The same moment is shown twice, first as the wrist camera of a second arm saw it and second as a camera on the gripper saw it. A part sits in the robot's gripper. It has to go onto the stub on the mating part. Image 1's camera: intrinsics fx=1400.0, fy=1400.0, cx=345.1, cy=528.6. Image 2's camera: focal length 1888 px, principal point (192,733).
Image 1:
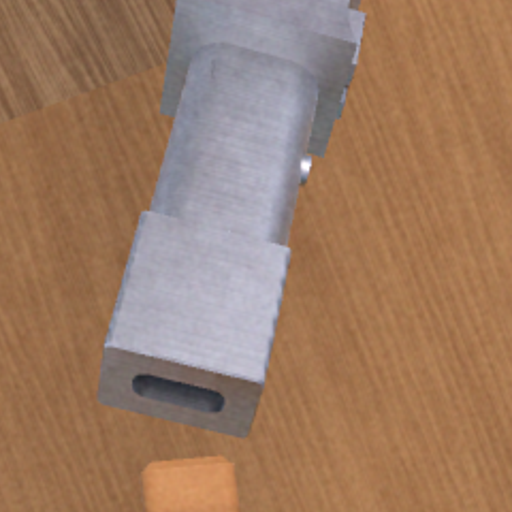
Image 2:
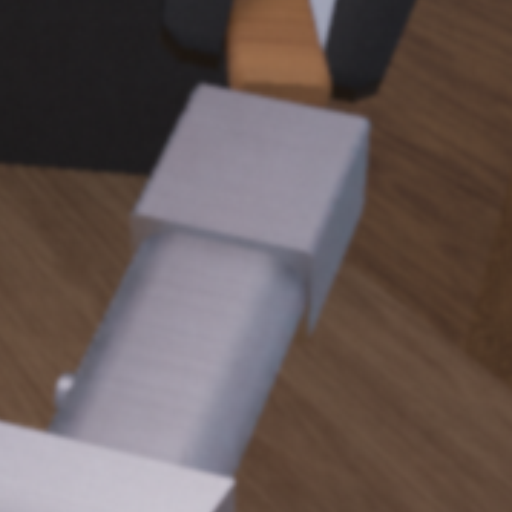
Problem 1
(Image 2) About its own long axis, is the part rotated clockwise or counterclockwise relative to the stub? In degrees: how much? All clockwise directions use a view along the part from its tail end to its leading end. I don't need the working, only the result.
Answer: 2 deg counterclockwise
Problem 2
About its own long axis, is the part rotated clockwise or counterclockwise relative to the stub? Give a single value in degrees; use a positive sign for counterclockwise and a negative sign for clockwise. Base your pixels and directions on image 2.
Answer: 2
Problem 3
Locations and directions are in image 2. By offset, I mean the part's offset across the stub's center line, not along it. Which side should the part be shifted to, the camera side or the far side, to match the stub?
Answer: The camera side, 2 mm.
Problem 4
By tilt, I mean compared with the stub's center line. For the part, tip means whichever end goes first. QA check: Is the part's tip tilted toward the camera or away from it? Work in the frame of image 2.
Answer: The tip is tilted 13° toward the camera.
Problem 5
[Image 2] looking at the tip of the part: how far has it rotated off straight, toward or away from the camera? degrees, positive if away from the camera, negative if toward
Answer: -13°
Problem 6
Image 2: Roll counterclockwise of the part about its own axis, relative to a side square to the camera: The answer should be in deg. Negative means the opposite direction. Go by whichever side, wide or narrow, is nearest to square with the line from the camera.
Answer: 18
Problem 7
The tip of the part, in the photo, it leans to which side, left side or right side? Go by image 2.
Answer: right
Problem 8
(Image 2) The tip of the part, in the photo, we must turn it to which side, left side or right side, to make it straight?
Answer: left
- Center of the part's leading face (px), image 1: (178,393)
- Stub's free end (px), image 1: (185,461)
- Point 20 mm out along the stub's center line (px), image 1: (164,293)
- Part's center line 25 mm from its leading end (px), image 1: (217,234)
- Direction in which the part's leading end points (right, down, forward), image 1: [-0.13, 0.85, -0.51]
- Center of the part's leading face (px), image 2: (280,148)
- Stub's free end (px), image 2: (281,93)
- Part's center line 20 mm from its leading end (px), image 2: (221,276)
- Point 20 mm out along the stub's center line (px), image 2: (295,169)
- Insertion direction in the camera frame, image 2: [-0.03, -0.64, 0.77]
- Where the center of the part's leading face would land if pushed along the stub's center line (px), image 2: (275,116)
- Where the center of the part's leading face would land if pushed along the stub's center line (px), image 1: (187,465)
